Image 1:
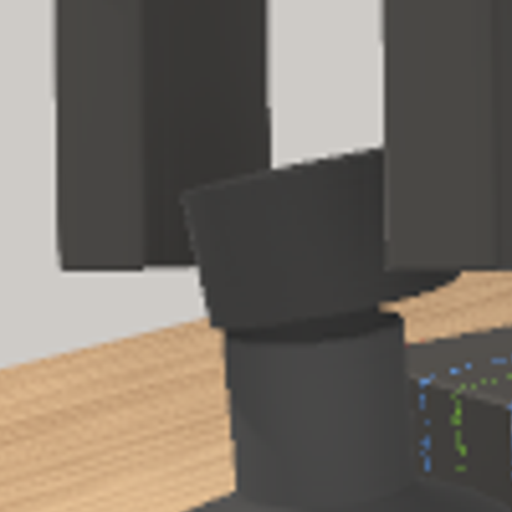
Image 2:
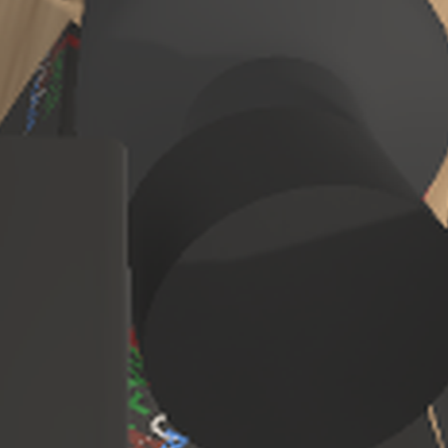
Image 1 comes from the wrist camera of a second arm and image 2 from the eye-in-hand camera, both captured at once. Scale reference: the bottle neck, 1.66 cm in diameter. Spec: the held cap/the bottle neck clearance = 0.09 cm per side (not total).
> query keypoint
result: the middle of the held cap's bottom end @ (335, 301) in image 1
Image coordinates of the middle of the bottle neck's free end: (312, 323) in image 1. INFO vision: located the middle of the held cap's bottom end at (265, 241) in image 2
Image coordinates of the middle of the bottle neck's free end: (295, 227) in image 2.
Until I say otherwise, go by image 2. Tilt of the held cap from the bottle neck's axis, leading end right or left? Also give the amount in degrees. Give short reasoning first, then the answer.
Leading end at (265, 241)
10 mm back along its center line: (300, 314)
If it were straight, that would be at (280, 316)
The difference has a component of 19.6 px right
At about 14.46 px/mm, that's 19.6 / 14.46 = 1.4 mm
Its back end leans asin(1.4 / 10) = 8° that way, so its leading end points left
Answer: left, 8°
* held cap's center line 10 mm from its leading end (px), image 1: (312, 192)
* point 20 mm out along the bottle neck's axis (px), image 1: (293, 103)
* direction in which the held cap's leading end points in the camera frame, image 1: [0.21, 0.96, 0.18]
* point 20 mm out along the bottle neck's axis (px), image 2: (336, 388)
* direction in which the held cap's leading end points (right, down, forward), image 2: [-0.13, -0.42, 0.90]
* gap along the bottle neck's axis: 2.0 mm
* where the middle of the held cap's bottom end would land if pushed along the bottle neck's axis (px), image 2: (262, 227)
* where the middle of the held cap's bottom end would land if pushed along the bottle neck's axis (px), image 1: (337, 323)
